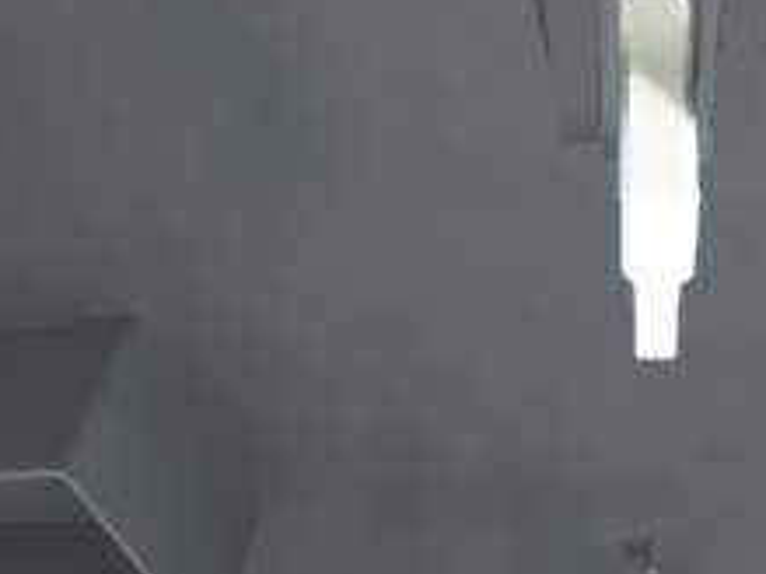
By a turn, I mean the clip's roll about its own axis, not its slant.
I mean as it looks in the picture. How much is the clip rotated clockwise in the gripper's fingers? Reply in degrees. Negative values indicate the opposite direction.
-2
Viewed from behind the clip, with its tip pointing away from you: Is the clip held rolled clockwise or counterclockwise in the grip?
Counterclockwise
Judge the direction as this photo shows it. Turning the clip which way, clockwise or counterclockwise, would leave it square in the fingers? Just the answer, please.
Clockwise
